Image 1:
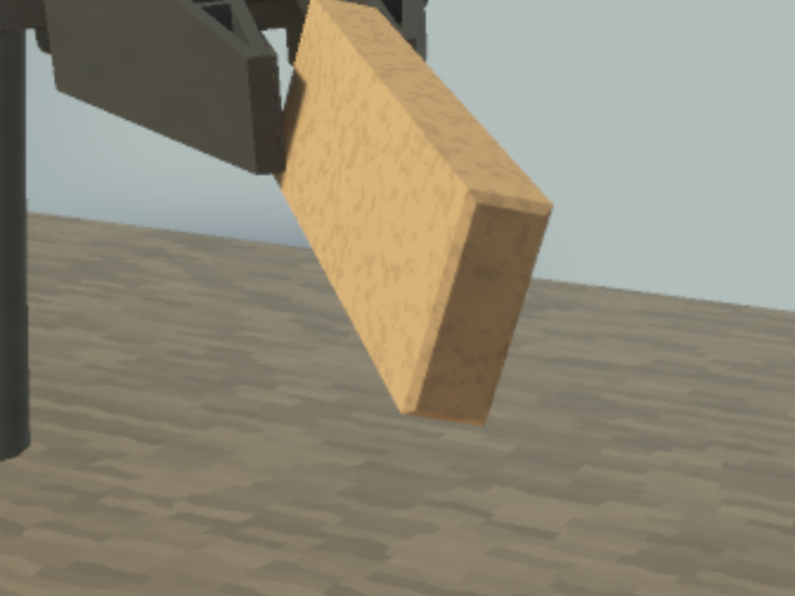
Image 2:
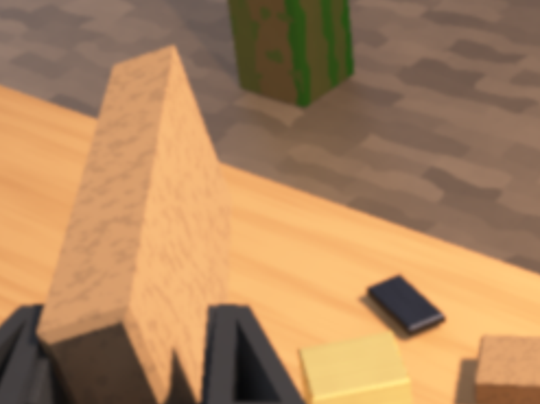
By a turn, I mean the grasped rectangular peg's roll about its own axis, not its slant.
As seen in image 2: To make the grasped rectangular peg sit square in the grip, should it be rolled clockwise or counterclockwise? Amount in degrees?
19° clockwise

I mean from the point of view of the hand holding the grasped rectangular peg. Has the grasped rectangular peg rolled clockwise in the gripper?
No
